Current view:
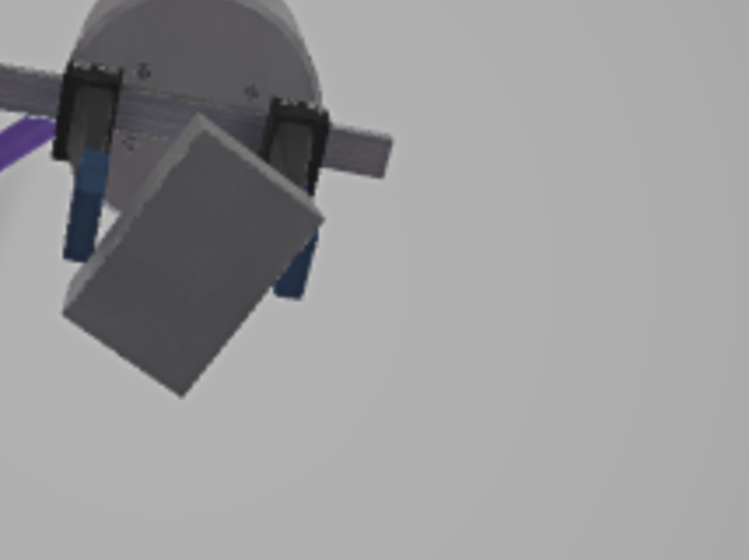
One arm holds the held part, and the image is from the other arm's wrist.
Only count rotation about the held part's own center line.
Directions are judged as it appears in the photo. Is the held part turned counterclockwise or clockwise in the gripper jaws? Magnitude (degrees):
Clockwise, 27°

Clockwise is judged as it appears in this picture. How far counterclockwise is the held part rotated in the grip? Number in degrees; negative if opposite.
-27

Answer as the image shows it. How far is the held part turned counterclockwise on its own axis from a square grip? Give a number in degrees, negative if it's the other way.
-27

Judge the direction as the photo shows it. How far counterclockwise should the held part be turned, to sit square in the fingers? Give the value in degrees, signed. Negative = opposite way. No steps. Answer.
+27

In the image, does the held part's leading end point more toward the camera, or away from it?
Toward
